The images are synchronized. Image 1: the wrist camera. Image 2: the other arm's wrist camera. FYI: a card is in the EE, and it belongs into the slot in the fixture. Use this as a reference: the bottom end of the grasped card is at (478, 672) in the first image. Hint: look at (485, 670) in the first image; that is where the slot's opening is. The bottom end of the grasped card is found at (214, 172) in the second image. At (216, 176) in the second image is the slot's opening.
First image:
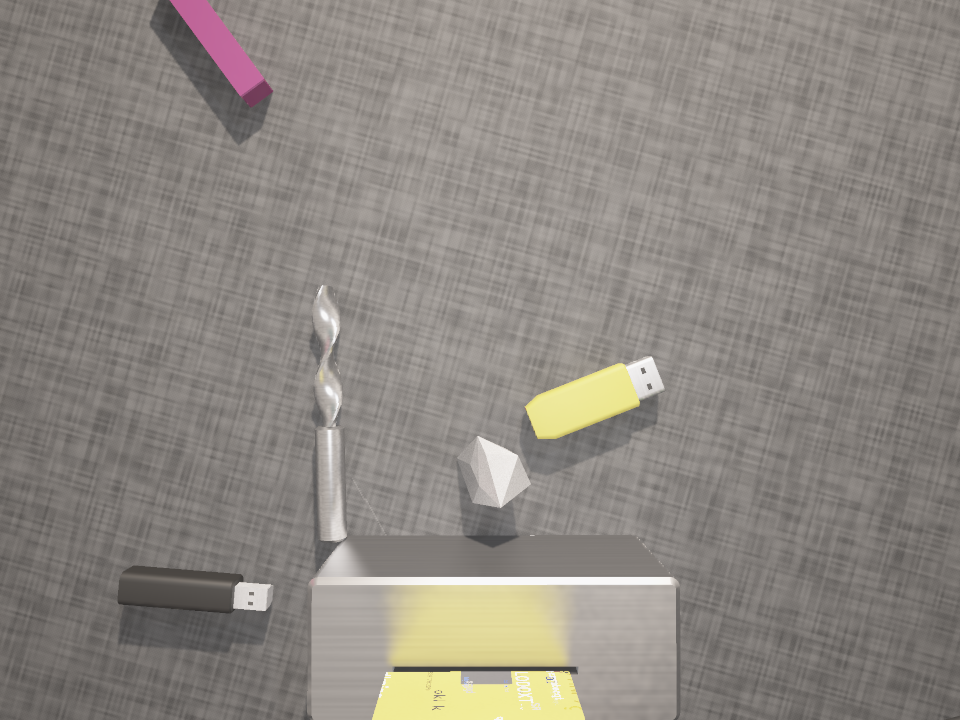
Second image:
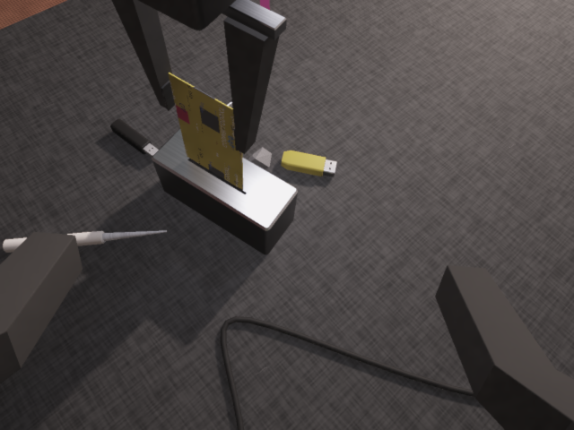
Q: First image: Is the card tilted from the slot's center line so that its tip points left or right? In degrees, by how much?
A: 0°

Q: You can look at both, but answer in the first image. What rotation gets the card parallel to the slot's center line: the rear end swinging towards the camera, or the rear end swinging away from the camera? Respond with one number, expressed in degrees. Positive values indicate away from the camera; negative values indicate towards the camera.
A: +1

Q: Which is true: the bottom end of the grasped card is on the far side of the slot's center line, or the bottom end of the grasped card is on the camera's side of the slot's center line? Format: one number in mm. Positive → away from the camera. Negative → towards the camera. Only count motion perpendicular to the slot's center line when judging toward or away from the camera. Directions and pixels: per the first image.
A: -0.5

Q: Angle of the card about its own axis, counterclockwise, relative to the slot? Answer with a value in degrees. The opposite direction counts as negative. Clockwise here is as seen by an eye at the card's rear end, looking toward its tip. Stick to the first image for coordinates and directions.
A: 0
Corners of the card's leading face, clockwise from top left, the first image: (391, 671), (564, 671), (564, 674), (391, 674)
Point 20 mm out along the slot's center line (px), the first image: (486, 705)
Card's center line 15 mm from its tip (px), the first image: (478, 697)
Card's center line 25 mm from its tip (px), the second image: (212, 153)
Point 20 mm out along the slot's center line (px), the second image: (214, 161)
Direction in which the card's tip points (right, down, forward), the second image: [-0.07, 0.47, 0.88]
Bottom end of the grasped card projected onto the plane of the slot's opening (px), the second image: (214, 174)
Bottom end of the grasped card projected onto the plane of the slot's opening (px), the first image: (478, 669)

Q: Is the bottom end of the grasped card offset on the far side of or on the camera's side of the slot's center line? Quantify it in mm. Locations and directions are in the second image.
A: 1.9 mm to the far side

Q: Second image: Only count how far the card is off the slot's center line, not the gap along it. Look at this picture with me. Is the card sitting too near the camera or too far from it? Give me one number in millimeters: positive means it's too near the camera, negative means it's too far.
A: -1.9 mm
